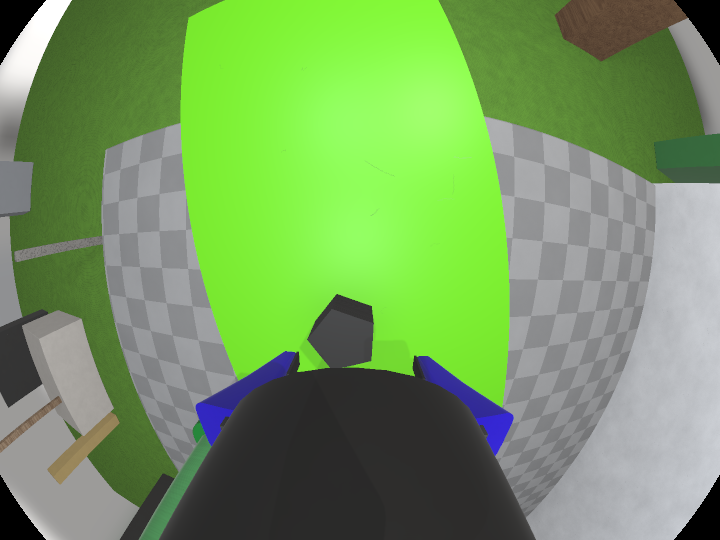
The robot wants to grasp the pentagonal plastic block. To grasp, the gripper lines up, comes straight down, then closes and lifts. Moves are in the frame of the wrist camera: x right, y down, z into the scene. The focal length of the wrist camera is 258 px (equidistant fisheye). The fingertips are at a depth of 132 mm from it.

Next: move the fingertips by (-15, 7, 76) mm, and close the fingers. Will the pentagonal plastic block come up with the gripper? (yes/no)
yes

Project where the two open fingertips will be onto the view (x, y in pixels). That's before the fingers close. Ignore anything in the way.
(303, 335) and (376, 339)

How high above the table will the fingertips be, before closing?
25 mm

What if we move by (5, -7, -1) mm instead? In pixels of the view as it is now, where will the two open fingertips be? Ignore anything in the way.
(306, 346) and (422, 349)

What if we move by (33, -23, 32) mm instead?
(360, 309) and (452, 310)
